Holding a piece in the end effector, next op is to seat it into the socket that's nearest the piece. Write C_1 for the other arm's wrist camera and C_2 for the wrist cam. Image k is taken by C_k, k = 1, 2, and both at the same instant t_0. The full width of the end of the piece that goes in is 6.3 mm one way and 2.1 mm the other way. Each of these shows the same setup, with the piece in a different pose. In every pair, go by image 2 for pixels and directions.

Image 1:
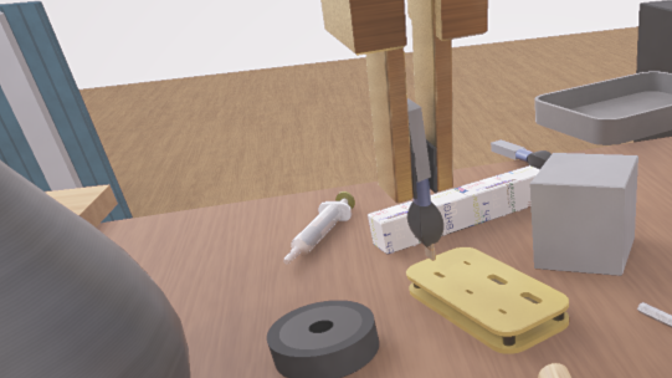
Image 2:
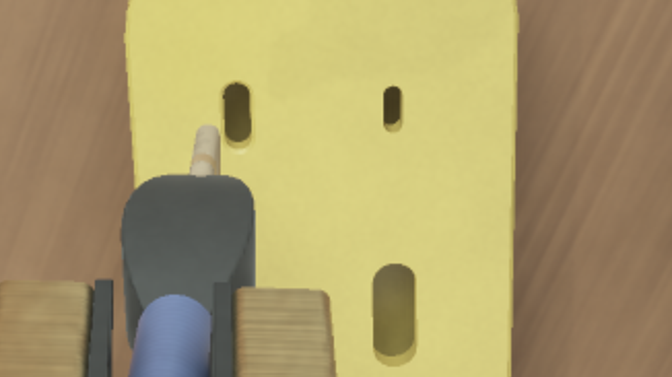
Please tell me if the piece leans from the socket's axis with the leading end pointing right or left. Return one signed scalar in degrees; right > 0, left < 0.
6
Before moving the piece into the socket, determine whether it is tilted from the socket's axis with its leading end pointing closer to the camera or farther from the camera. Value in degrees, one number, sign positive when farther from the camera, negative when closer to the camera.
-10
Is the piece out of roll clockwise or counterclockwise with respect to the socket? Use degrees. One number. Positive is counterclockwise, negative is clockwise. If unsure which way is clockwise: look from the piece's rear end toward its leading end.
-2

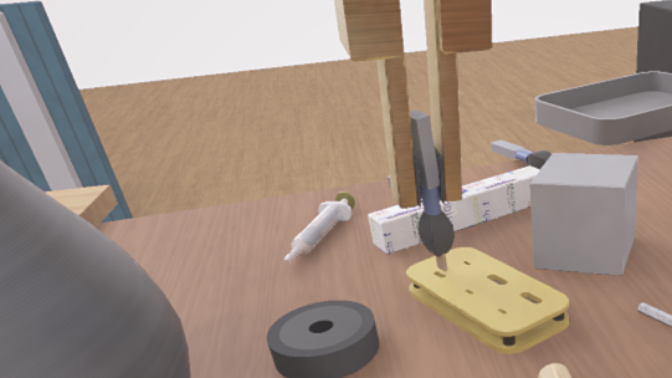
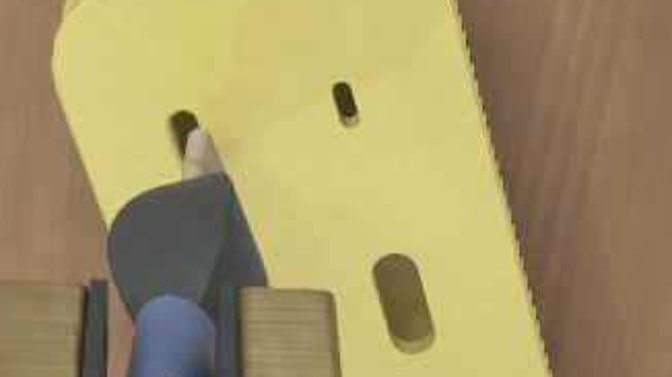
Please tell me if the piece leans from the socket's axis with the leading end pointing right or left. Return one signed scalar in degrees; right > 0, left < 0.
2
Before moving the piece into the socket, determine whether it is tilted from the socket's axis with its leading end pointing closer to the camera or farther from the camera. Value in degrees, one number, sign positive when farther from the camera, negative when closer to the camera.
-5
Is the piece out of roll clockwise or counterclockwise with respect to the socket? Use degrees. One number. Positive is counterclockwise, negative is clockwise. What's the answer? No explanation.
2

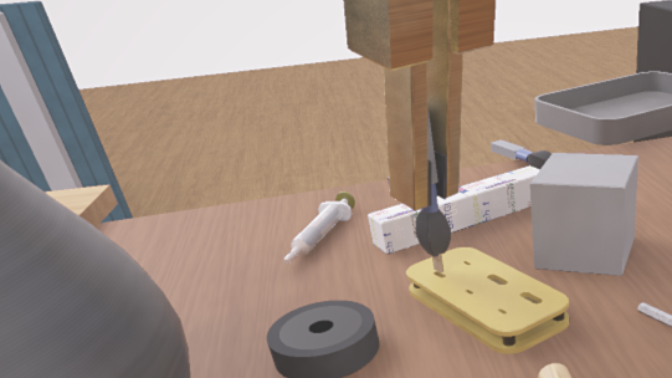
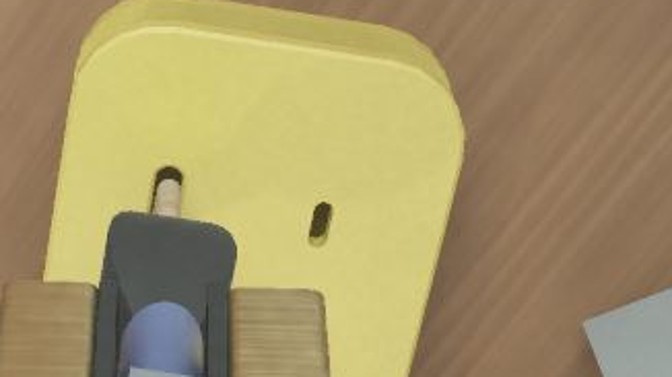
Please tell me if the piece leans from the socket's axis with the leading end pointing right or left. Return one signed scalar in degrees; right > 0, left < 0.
0
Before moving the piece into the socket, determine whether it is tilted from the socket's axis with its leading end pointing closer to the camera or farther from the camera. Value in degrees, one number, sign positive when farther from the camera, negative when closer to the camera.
0
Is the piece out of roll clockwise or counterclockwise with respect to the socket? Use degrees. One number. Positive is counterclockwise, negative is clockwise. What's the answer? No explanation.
0

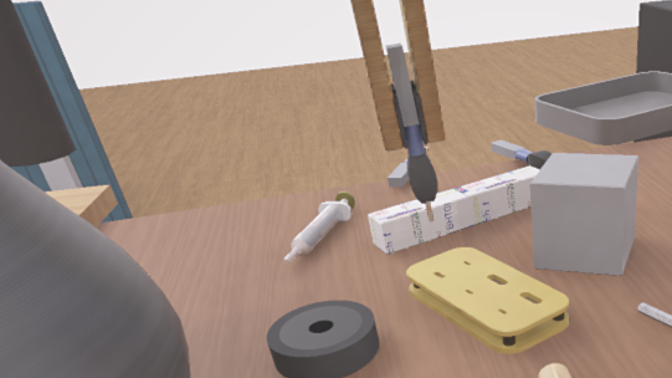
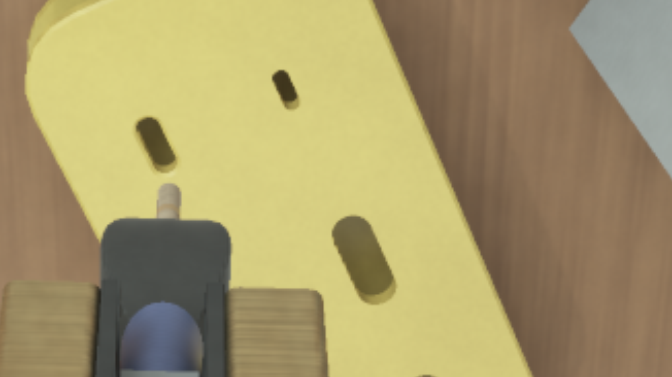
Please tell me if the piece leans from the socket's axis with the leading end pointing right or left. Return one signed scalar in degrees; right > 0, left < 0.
3
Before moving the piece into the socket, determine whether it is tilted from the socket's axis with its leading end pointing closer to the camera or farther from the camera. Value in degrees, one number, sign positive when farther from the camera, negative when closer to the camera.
2
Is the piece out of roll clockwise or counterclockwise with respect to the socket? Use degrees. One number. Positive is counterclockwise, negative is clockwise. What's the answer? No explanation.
-26

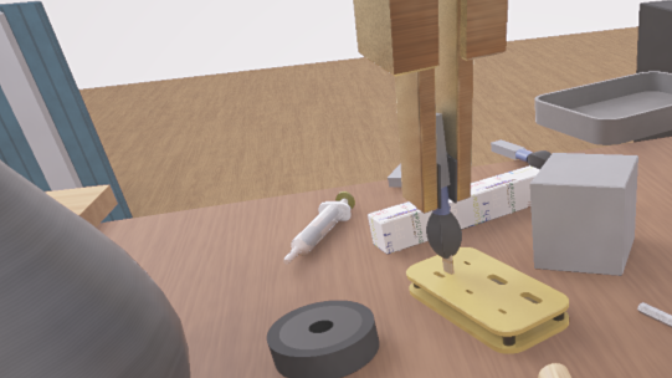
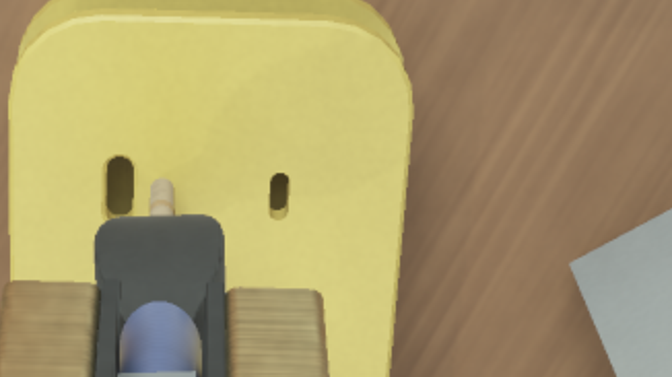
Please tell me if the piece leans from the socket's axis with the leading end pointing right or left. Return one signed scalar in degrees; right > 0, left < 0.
0
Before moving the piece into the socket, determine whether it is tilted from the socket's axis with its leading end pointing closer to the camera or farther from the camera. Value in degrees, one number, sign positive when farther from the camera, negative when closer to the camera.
0
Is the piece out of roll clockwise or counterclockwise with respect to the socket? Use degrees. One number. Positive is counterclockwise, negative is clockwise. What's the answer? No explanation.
4

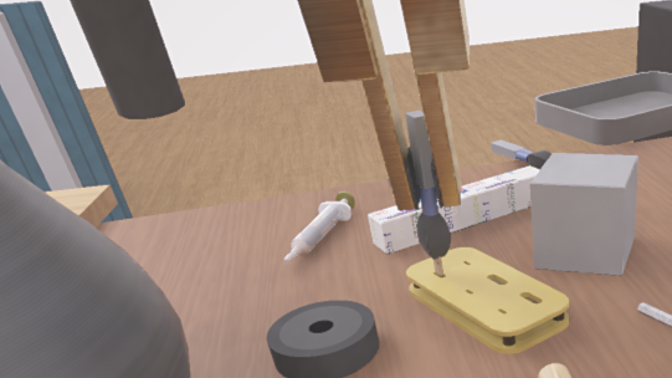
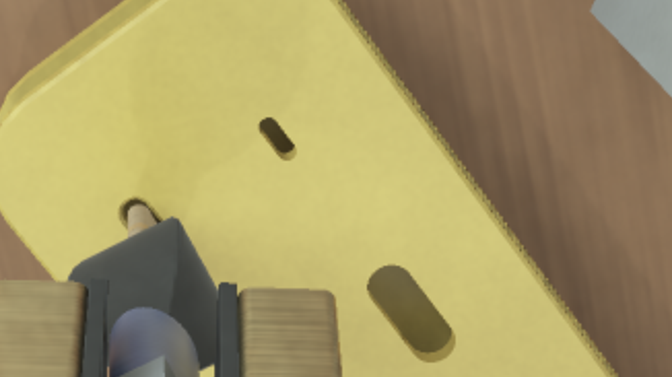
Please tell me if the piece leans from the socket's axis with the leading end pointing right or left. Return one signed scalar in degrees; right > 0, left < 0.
0
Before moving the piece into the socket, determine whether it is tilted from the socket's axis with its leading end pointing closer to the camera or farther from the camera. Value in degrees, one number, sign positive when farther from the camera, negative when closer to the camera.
0
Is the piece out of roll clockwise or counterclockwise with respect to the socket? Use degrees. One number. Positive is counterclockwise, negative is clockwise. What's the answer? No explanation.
-9
